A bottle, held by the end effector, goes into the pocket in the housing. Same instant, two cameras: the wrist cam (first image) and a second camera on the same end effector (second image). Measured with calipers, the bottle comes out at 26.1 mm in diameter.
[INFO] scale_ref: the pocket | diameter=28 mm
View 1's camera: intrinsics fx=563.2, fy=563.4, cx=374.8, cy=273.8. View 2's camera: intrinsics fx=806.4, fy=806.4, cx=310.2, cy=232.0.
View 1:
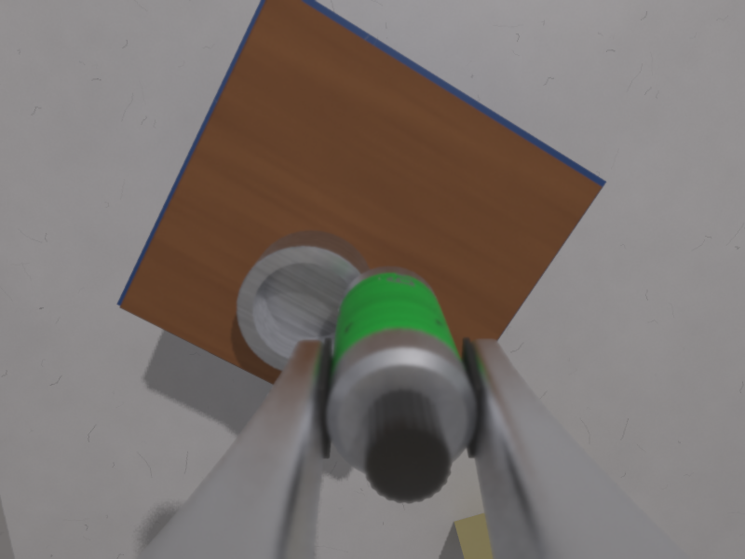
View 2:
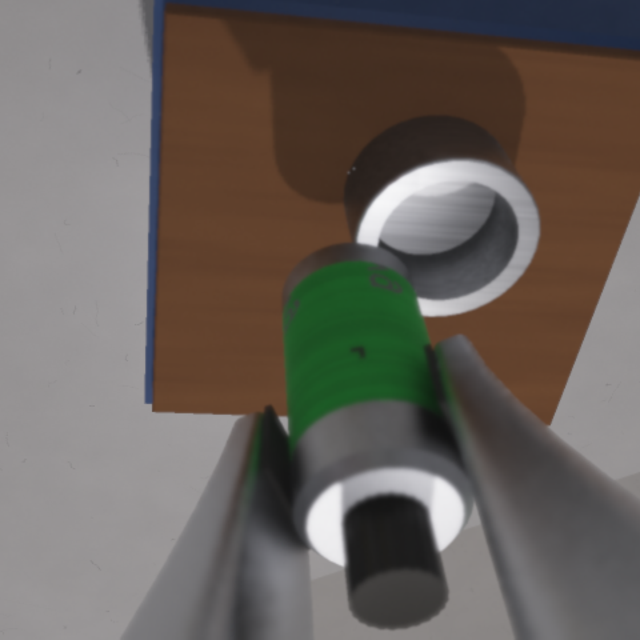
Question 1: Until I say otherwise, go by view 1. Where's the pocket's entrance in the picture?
[305, 313]
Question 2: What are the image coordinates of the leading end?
[388, 311]
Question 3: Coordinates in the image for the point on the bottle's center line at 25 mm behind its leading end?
[393, 351]
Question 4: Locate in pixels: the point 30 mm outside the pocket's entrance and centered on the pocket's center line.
[289, 362]
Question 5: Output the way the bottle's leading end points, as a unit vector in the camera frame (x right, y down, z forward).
[-0.02, -0.28, 0.96]
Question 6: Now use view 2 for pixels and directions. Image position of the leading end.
[346, 291]
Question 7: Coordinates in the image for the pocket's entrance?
[448, 243]
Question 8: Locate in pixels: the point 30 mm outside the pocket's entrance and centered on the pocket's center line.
[488, 342]
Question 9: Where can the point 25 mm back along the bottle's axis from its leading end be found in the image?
[361, 378]
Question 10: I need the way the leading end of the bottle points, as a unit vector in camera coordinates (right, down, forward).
[-0.06, -0.54, 0.84]
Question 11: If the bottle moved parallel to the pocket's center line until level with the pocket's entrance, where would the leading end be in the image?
[345, 287]
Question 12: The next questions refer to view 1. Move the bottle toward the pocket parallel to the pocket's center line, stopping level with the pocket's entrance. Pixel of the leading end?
[388, 309]
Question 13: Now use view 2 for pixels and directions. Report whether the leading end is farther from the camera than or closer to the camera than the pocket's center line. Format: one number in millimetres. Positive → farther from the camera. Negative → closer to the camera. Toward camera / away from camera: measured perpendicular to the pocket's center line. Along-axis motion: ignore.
3
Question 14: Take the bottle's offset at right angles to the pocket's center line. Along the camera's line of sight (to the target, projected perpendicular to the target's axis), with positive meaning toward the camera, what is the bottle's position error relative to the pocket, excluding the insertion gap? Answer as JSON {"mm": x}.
{"mm": -3}
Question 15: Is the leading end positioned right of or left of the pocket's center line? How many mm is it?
22 mm left
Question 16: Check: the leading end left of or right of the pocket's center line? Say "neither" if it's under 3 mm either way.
Left
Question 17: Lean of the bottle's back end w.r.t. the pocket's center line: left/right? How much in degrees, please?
1 degree left
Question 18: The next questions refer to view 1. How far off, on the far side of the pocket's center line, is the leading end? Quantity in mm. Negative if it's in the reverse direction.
-4
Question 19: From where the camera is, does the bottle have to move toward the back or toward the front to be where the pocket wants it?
back
